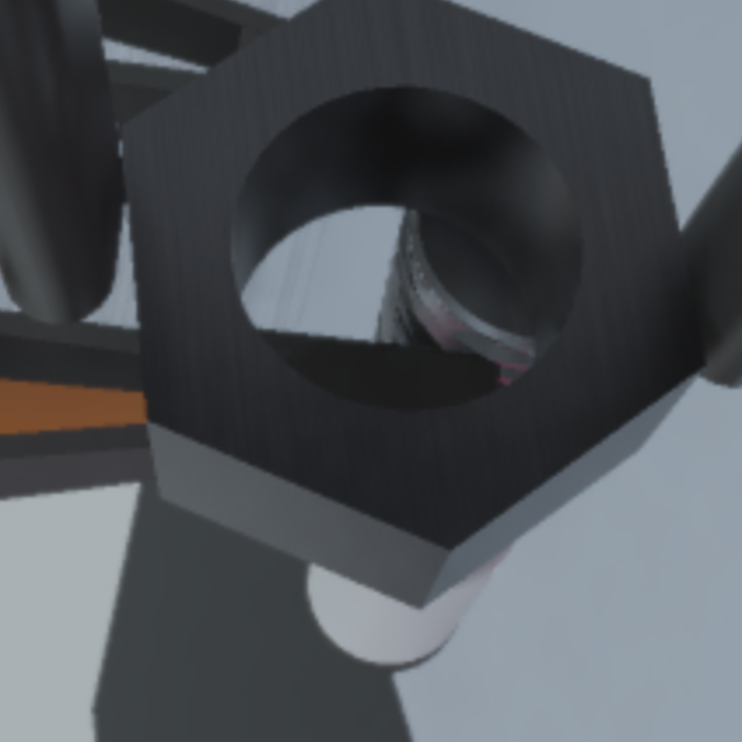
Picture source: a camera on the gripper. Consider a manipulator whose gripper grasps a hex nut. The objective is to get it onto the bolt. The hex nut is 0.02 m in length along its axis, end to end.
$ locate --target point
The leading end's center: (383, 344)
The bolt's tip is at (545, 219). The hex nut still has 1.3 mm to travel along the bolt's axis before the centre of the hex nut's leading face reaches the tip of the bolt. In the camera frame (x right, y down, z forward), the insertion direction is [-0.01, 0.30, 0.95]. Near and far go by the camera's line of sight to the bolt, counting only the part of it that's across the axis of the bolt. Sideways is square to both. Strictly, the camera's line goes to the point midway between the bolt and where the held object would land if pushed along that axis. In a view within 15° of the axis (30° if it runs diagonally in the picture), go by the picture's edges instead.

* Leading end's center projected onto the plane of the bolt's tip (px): (382, 349)
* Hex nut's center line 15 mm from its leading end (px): (399, 273)
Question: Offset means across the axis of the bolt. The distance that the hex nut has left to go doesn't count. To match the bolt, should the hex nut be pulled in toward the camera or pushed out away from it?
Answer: Pushed out
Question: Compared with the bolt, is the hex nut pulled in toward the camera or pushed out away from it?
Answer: Pulled in
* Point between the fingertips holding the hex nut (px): (397, 263)
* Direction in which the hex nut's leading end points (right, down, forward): [0.00, 0.30, 0.95]
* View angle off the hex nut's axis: 21 degrees
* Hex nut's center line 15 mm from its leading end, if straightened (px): (401, 273)
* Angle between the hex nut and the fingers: 2 degrees
